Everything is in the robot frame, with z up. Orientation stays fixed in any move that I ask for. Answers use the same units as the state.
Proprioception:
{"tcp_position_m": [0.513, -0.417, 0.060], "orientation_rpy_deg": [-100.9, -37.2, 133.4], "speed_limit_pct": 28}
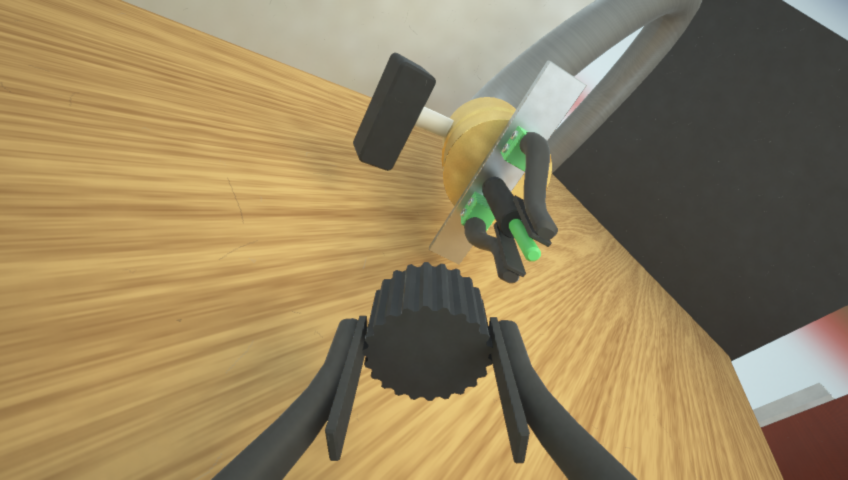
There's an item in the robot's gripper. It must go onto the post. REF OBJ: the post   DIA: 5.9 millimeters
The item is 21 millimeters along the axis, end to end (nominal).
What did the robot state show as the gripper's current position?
[0.513, -0.417, 0.060]
